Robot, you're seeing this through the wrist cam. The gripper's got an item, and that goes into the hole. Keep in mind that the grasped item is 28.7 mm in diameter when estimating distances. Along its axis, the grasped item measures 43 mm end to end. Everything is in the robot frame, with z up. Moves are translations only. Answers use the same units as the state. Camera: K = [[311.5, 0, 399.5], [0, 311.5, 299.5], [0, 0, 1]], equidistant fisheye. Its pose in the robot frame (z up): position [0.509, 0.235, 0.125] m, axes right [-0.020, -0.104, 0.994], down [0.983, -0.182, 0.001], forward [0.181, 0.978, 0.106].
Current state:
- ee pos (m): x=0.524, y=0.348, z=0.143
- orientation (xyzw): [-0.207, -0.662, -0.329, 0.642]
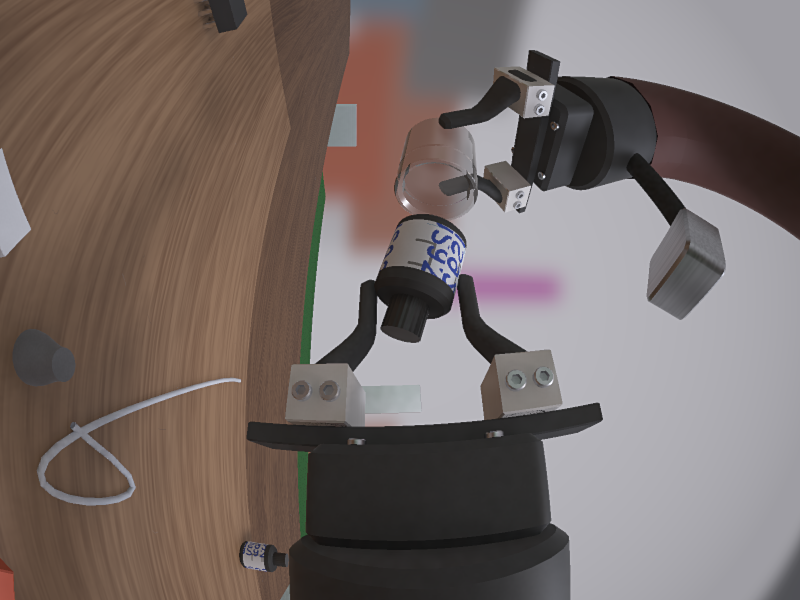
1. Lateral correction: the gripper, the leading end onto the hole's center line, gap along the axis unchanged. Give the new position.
x=0.522, y=0.346, z=0.142
